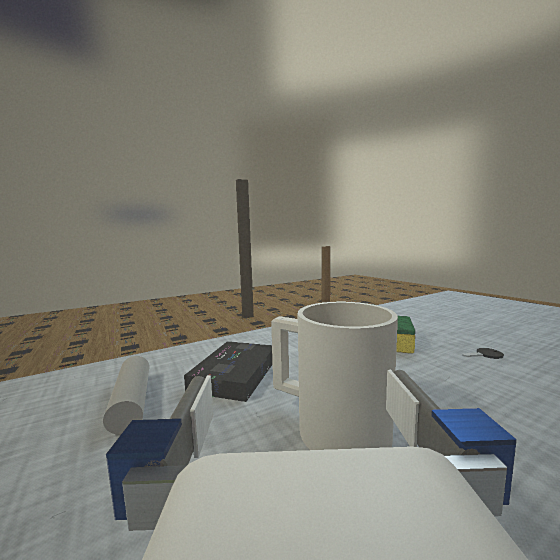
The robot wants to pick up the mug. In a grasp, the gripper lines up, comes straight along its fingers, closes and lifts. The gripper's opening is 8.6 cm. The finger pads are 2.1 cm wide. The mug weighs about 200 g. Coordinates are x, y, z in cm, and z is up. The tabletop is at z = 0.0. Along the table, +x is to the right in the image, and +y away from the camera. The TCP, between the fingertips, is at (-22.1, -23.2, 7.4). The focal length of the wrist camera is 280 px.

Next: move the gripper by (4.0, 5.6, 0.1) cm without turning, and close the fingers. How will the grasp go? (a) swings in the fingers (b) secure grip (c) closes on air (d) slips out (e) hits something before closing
b
